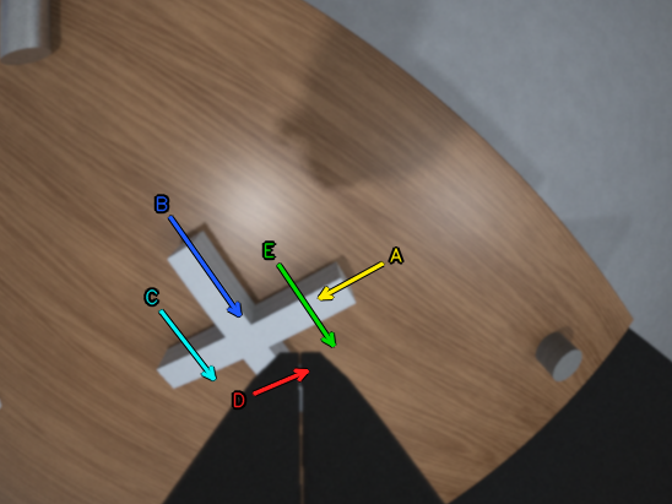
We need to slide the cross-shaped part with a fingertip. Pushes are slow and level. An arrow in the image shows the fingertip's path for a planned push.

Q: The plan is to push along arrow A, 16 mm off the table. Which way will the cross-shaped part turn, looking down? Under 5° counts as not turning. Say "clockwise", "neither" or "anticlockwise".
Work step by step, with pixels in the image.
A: The push goes from (382, 263) to (320, 297).
In the image, it goes mostly left.
The center of mass is at (249, 331).
The push's line passes through the center of mass.
Pushing left, through the center of mass, slides it with almost no turn.
Answer: neither
